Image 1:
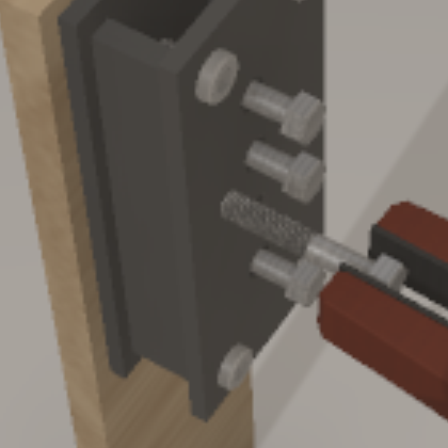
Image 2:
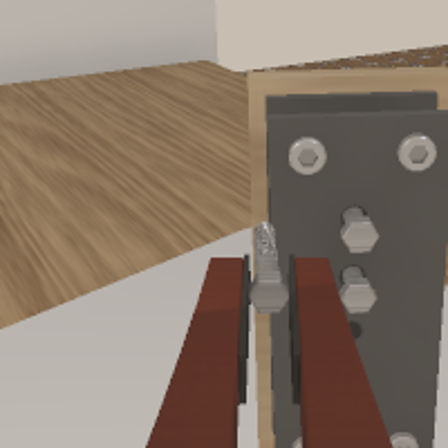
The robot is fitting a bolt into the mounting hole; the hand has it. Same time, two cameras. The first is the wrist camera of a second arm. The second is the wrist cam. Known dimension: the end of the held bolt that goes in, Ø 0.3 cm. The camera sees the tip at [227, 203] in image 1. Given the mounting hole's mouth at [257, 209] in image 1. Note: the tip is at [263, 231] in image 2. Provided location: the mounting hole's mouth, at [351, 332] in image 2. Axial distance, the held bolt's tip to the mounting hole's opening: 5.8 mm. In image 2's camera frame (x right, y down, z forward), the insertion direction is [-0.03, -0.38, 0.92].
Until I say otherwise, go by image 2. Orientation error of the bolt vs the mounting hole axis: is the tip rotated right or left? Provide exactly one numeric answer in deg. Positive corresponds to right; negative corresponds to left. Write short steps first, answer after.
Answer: Tip at [263, 231]
10 mm back along its center line: [266, 263]
If it were straight, that would be at [266, 260]
The difference has a component of 0.1 px right
At about 7.58 px/mm, that's 0.1 / 7.58 = 0.0 mm
Its tail end leans asin(0.0 / 10) = 0° that way
Final answer: 0
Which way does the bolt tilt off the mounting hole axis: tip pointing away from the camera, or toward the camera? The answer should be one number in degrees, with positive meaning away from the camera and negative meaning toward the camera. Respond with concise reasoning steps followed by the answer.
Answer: Tip at [263, 231]
10 mm back along its center line: [266, 263]
If it were straight, that would be at [266, 260]
The difference has a component of 2.7 px away from the camera
At about 6.89 px/mm, that's 2.7 / 6.89 = 0.4 mm
Its tail end leans asin(0.4 / 10) = 2° that way, so its tip points toward the camera
Final answer: -2
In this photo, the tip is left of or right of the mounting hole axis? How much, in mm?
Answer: left, 10.3 mm
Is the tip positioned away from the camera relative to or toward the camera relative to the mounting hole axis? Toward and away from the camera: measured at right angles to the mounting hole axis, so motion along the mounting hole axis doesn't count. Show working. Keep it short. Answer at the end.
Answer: Image 2: tip at [263, 231], mounting hole at [351, 332]
Image 1: tip at [227, 203], mounting hole at [257, 209]
Let g be the gap along the axis, d the offset away from image 2's camera, and s the offset to the right in image 2
s ≈ -10.3 mm
In image 2 it looks -16.8 mm out along the axis: 0.51 g + 0.86 d + 0.06 s = -16.8
In image 1 it looks -2.9 mm out along the axis: 0.94 g + 0.32 d + 0.13 s = -2.9
Solving: g = 5.9 mm, d = -22.3 mm
Final answer: toward
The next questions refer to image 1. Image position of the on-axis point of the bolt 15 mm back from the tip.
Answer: [357, 269]
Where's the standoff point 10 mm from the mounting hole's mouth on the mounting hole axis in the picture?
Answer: [334, 247]
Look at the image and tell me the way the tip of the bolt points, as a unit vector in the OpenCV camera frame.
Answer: [-0.84, -0.45, 0.31]
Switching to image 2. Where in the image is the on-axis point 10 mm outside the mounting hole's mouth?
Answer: [360, 366]
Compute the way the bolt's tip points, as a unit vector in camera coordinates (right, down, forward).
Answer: [-0.04, -0.42, 0.91]
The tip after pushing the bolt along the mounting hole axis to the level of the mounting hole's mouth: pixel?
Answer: [262, 215]
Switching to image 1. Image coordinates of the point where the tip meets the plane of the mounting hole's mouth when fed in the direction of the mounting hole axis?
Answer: [178, 179]
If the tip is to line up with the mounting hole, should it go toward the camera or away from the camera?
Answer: away
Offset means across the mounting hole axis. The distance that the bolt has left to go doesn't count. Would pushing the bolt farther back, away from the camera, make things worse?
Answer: No
